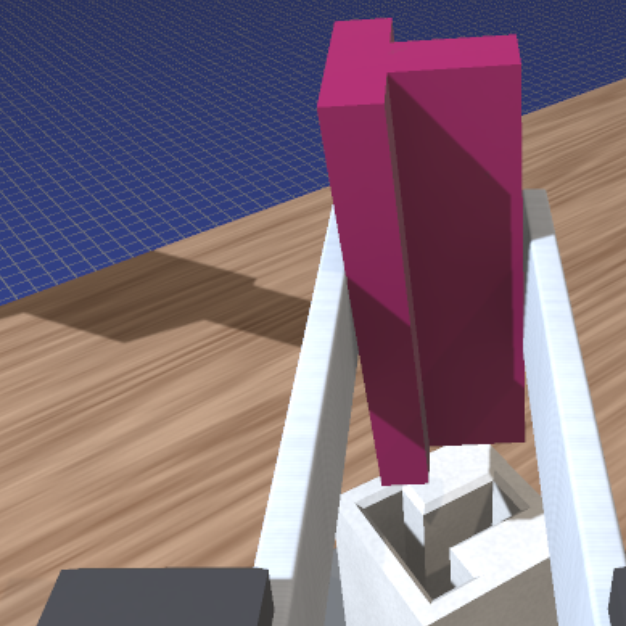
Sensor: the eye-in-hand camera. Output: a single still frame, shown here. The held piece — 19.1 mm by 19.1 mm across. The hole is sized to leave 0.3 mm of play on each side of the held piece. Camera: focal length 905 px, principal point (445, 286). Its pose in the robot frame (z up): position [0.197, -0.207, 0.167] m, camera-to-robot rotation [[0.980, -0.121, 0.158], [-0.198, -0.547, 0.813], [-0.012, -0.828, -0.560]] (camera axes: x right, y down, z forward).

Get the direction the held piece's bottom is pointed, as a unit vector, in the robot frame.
[0.07, 0.08, -0.99]
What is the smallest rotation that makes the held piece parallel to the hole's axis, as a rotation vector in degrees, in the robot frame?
[-5, 4, 0]
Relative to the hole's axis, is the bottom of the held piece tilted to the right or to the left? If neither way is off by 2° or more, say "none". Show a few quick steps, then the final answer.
Bottom at (453, 426)
50 mm back along its center line: (425, 98)
If it were straight, that would be at (450, 78)
The difference has a component of 24.6 px to the left
At about 9.58 px/mm, that's 24.6 / 9.58 = 2.6 mm
Its back end leans asin(2.6 / 50) = 3° that way, so its bottom points to the right
Final answer: right
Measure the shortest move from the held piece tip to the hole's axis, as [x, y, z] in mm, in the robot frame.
[-0.2, 0.0, 0.0]
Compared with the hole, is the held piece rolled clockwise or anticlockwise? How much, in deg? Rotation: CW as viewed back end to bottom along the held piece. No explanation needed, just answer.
clockwise, 33°
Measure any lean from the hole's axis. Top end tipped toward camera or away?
toward
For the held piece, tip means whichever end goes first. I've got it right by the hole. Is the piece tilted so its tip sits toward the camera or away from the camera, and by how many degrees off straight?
Tip away from the camera, 6°
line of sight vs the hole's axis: 42°
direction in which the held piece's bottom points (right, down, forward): [0.06, 0.77, 0.64]
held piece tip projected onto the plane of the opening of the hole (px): (454, 517)
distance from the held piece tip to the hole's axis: 0.2 mm
